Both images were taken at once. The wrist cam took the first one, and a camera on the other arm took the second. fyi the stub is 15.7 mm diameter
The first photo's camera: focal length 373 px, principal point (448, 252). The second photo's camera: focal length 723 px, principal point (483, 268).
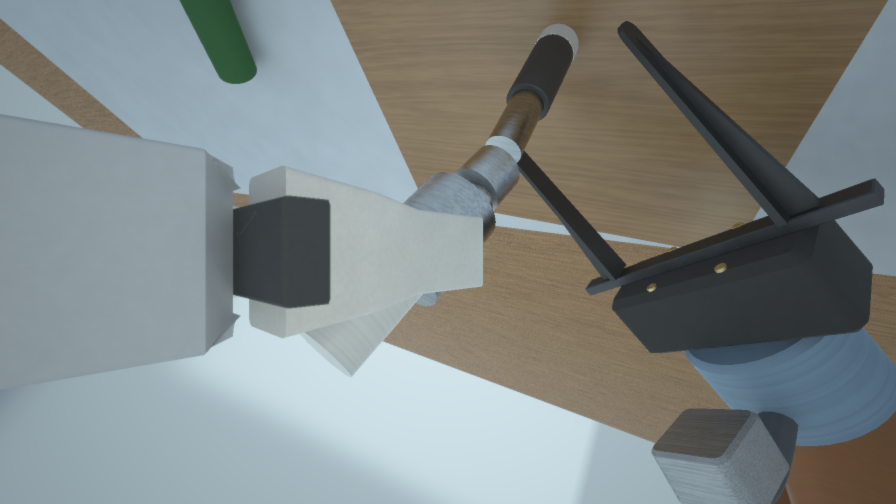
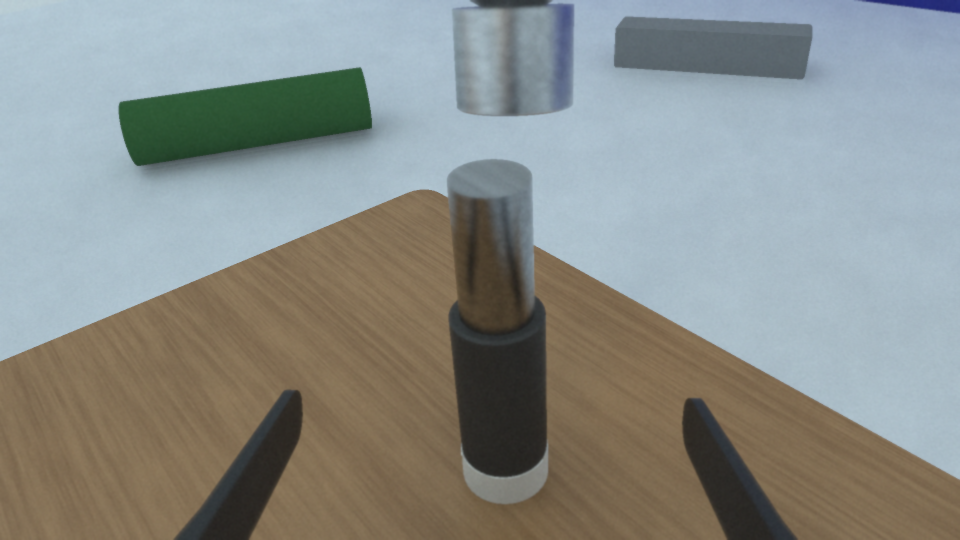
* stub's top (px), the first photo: (502, 150)
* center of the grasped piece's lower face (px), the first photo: (497, 167)
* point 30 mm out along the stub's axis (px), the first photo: (475, 204)
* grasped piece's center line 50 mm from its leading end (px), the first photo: (417, 252)
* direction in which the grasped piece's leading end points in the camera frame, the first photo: [0.58, -0.66, 0.47]
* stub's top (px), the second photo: (489, 177)
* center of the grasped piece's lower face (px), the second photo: (514, 106)
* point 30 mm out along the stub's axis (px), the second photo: (479, 9)
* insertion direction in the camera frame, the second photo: [0.05, 0.83, 0.56]
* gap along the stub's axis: 13.4 mm
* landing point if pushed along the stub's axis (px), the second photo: (517, 176)
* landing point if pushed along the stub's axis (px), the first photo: (509, 144)

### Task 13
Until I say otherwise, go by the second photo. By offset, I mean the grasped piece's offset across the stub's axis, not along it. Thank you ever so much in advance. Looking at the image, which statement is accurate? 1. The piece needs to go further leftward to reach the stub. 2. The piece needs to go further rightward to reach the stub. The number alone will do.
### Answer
1

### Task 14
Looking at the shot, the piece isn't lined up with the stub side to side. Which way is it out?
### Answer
Right

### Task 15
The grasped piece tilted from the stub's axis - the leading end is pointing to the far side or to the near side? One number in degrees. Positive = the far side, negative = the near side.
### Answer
-12.5

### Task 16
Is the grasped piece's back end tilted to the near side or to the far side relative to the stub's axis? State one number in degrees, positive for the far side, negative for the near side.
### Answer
12.5
